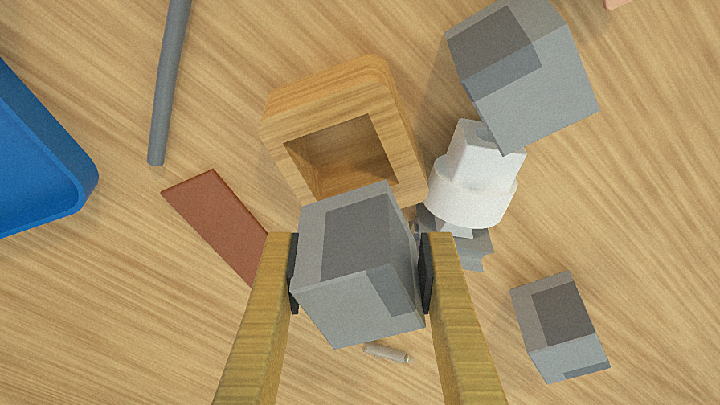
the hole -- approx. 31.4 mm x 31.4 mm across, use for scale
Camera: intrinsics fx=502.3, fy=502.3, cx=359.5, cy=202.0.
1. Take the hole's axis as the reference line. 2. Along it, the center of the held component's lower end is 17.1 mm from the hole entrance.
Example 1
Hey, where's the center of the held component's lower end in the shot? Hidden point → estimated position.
(360, 223)
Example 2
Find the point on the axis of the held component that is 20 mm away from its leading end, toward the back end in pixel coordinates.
(360, 266)
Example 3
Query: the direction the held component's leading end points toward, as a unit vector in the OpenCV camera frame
[0.00, -0.64, 0.77]
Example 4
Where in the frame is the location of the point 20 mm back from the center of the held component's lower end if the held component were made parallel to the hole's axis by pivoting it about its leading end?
(360, 266)
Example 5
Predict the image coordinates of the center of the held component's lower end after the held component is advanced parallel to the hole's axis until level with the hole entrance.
(360, 192)
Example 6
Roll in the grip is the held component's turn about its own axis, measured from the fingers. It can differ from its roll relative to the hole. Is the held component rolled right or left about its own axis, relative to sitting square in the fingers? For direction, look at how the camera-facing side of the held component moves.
left
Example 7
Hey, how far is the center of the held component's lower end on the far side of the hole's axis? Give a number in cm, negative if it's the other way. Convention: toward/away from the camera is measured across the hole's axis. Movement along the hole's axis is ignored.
1.2
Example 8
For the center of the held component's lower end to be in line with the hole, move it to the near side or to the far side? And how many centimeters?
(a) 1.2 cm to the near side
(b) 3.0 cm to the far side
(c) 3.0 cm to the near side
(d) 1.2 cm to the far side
a
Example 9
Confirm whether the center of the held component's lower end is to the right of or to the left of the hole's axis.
right
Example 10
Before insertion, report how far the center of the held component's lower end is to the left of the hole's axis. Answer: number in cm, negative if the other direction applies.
-0.7
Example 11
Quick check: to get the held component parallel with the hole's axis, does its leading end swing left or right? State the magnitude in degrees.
0.0°
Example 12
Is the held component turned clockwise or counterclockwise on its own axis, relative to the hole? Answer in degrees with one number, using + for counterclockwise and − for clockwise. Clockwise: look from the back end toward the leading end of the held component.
0.5
